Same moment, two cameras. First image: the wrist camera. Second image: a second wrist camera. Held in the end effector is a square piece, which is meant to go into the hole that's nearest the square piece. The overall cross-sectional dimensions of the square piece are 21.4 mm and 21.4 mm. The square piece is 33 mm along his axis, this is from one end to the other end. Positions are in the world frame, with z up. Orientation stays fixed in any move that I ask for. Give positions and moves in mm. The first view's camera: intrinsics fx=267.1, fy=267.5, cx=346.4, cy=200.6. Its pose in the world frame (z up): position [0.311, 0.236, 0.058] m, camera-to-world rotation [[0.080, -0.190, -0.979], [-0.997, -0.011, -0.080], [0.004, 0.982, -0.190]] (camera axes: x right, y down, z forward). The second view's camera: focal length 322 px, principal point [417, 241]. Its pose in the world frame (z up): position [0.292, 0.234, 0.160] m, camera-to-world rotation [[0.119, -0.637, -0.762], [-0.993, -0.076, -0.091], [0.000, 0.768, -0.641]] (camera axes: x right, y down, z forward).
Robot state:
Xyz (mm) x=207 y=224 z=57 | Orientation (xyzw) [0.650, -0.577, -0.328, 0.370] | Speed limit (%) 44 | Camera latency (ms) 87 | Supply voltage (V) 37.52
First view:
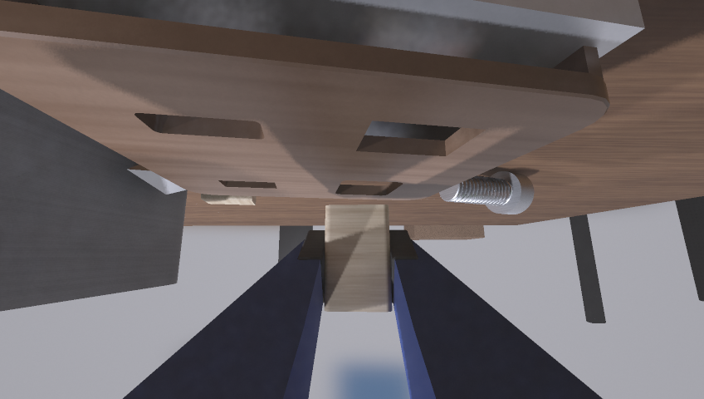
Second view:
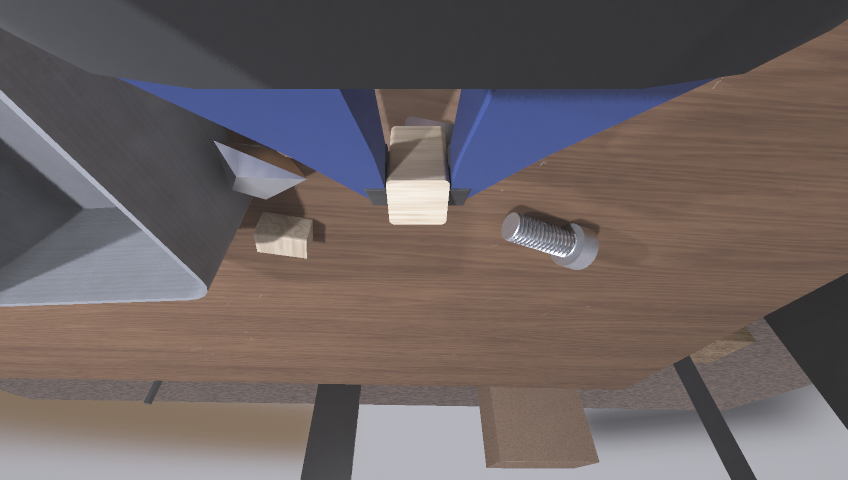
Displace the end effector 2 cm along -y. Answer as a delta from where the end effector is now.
x=0 y=-20 z=0
